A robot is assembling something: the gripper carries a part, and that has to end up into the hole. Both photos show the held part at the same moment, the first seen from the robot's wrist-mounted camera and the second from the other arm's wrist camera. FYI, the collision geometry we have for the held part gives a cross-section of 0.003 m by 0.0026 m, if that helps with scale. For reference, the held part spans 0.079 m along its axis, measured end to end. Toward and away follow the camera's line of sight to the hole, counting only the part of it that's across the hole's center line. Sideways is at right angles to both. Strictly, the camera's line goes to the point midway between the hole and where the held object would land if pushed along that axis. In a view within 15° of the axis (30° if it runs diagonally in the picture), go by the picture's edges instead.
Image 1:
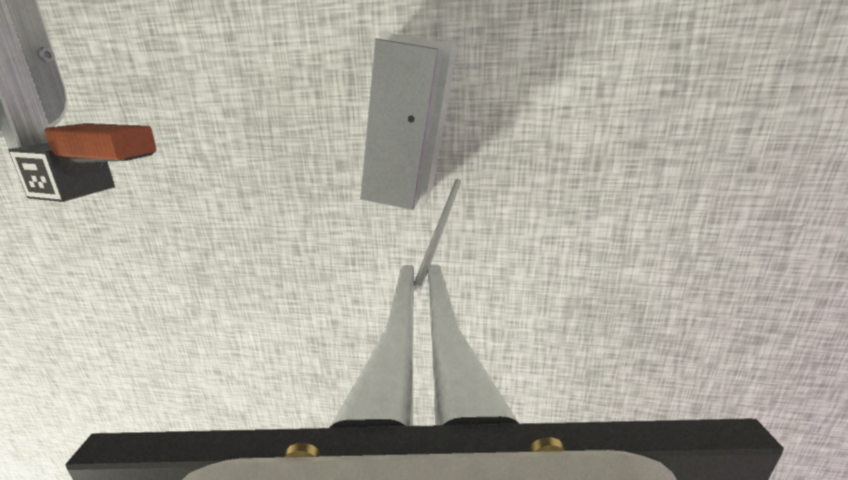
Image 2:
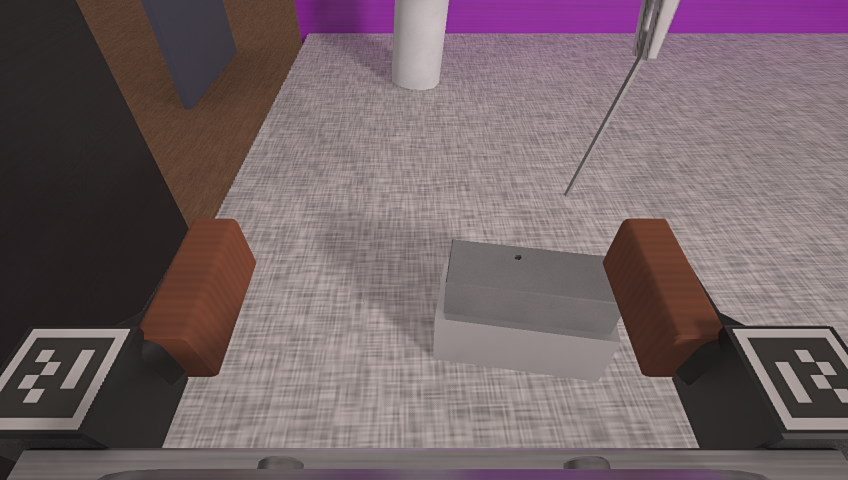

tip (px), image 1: [458, 181]
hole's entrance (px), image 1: [411, 118]
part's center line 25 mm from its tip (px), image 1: [448, 206]
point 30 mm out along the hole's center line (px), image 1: [398, 127]
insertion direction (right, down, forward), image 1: [0.16, -0.40, 0.90]
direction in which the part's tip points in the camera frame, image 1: [0.23, -0.52, 0.82]
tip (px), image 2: [566, 195]
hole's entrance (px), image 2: [517, 257]
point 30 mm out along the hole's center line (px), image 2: [528, 207]
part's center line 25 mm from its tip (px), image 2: [588, 153]
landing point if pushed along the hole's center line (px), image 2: [558, 223]
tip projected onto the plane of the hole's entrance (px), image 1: [460, 171]
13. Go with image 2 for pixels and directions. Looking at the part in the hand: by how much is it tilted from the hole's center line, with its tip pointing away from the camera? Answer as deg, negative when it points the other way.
1
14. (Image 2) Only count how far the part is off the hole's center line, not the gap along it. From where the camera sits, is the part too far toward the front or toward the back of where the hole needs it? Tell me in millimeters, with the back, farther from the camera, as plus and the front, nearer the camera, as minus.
+32.1 mm
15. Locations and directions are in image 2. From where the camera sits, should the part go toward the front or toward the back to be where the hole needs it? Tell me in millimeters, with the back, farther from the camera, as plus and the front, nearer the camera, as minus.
-32.1 mm
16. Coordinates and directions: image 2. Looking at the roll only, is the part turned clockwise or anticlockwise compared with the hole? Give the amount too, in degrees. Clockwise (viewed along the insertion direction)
Hard to tell from this view: somewhere between 0 degrees and 37 degrees anticlockwise. A closer look or another angle would help.
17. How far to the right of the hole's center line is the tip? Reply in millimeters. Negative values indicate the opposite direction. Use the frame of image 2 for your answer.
14.6
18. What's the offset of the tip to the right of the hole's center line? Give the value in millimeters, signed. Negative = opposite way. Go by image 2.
14.6
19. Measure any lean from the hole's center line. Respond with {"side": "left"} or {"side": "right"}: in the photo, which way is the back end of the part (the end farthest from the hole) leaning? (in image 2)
{"side": "right"}
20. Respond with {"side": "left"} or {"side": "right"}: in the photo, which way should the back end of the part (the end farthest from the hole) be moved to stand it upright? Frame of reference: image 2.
{"side": "left"}
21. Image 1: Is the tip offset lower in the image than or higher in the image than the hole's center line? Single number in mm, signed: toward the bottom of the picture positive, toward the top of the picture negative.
25.0
